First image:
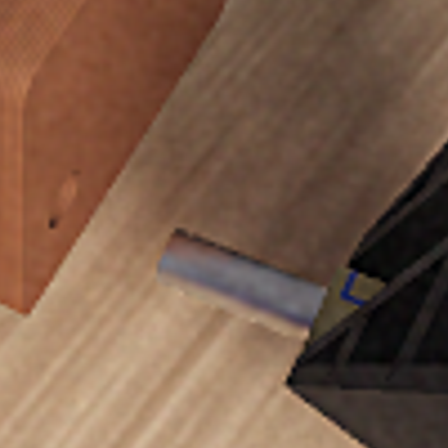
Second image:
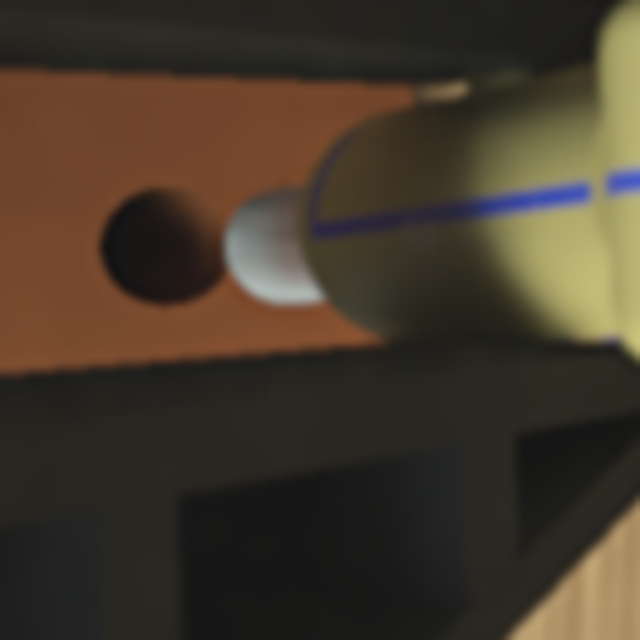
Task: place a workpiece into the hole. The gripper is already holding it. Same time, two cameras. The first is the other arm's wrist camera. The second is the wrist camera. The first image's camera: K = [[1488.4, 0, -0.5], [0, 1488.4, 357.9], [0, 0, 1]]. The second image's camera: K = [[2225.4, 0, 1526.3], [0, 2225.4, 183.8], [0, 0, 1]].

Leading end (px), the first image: (166, 255)

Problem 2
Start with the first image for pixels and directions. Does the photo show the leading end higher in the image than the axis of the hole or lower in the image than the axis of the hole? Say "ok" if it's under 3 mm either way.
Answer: ok

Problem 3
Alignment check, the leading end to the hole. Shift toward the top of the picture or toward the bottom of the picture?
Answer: Up
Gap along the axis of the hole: 12 mm
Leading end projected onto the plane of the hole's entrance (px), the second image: (203, 244)
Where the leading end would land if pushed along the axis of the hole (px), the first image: (64, 208)

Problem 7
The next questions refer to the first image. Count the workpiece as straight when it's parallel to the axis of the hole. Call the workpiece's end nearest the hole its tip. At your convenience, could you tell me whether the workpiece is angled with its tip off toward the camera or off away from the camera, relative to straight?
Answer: Toward

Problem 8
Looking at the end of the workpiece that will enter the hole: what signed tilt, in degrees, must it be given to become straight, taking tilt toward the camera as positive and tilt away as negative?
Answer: -2°
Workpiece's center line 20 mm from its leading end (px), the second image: (462, 221)
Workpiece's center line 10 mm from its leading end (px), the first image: (258, 292)
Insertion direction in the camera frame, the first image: [-0.87, -0.43, 0.24]
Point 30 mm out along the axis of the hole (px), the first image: (336, 322)

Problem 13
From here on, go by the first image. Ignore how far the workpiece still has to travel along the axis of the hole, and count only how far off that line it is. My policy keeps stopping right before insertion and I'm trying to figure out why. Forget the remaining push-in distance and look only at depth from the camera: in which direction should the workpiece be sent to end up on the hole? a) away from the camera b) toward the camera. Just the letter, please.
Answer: b

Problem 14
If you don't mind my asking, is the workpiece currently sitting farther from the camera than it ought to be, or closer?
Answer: farther
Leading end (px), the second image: (288, 244)

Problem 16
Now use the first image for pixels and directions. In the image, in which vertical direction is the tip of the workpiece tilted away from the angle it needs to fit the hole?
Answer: Down

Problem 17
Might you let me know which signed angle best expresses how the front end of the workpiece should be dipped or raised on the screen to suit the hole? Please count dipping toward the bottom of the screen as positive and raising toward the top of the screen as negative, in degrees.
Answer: -3°
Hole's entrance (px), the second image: (168, 246)
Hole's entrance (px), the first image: (64, 199)
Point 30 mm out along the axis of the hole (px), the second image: (405, 247)

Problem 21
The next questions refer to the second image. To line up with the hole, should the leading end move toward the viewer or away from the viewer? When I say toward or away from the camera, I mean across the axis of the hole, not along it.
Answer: Toward
